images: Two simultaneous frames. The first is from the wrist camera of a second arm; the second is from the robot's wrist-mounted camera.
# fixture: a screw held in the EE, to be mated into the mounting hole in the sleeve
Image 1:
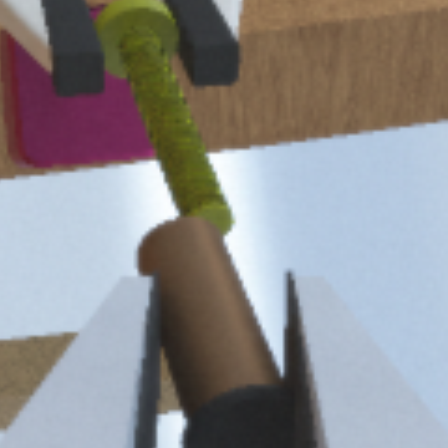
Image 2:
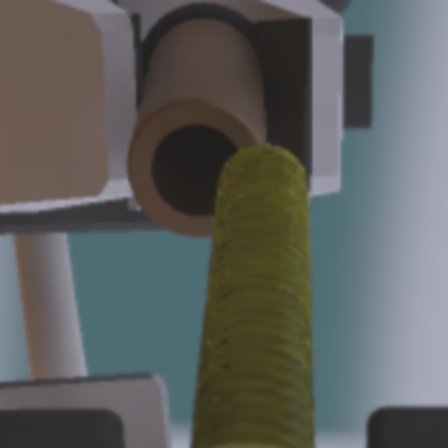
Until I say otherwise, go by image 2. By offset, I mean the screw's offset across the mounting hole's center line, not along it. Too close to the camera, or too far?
Too close.
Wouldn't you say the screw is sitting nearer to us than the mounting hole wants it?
Yes
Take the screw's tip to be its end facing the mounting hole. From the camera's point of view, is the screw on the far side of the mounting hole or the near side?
The near side
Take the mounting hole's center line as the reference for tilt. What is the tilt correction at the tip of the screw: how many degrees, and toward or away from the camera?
6.5° away from the camera
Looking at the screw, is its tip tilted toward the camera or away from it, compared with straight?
toward
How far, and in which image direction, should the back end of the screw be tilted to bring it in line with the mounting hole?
1.9° to the right
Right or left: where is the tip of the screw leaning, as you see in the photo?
right
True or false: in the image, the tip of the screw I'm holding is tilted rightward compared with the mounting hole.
True
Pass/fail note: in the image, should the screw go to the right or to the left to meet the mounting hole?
To the left
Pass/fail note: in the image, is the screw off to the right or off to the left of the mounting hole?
Off to the right
